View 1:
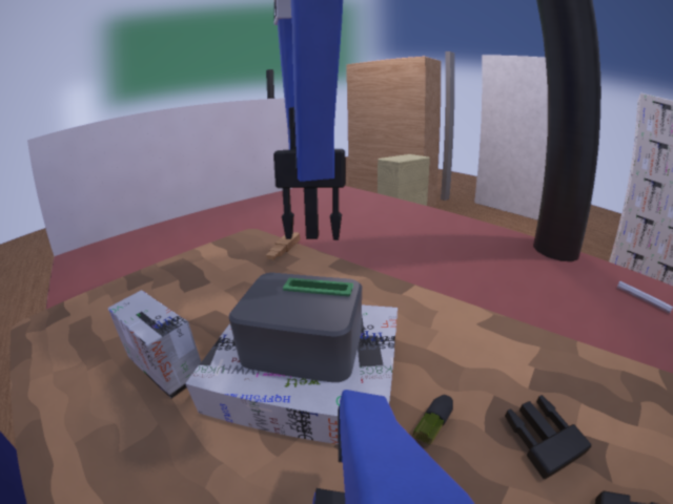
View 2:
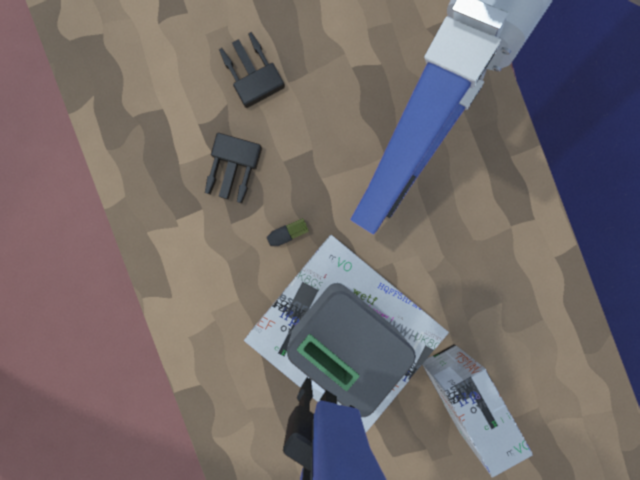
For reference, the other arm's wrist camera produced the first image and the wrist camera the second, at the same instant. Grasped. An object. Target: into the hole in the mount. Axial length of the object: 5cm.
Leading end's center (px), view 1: (312, 237)
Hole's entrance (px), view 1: (317, 285)
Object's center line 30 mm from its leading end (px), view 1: (310, 186)
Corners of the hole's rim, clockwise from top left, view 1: (291, 279), (348, 284), (346, 291), (287, 285)
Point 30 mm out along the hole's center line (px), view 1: (315, 238)
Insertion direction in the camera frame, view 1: [0.02, 0.91, 0.42]
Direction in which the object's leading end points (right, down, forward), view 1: [0.01, 0.91, 0.42]
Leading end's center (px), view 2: (328, 397)
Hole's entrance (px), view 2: (328, 363)
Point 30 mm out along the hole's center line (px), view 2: (330, 388)
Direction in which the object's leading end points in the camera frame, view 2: [0.01, 0.01, 1.00]
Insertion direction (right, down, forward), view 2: [0.00, 0.00, 1.00]
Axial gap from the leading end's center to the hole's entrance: 2.79 cm
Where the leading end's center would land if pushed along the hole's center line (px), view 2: (326, 372)
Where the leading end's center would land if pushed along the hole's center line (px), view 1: (315, 280)
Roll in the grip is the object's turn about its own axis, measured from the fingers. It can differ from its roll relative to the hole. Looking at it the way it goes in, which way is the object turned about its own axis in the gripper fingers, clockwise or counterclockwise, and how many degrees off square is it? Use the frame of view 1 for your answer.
20° clockwise
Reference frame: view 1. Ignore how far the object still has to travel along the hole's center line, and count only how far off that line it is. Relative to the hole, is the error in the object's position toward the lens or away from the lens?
Away from the lens
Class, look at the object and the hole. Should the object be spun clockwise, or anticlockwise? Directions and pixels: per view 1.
clockwise
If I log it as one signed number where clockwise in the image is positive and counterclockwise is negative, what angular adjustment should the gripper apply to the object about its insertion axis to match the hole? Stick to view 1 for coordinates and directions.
7°
